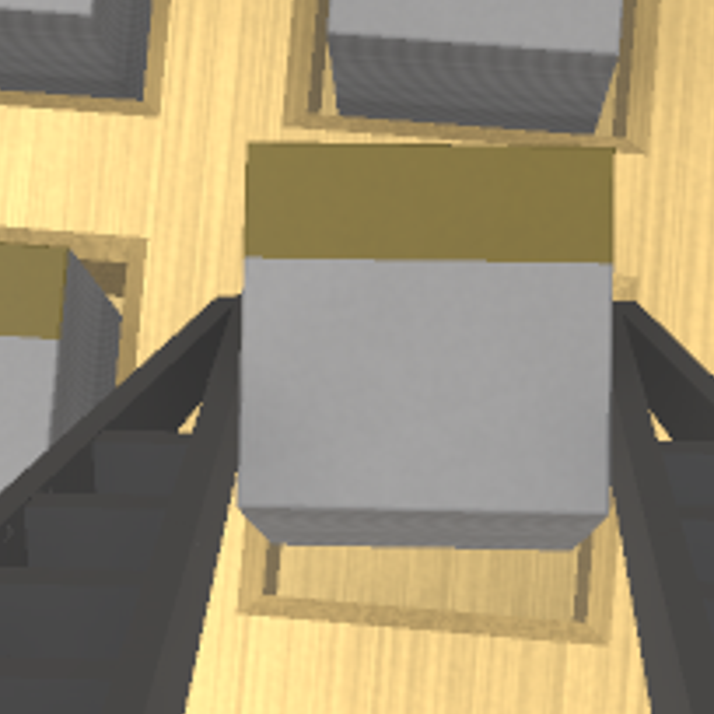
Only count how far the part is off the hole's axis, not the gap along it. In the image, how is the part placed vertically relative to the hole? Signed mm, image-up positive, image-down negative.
+1.9 mm
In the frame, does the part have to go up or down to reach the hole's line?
It has to go down in the frame.
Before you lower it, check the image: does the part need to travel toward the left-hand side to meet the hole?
No
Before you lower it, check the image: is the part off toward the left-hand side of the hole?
Yes
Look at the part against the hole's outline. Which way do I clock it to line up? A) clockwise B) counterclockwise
A
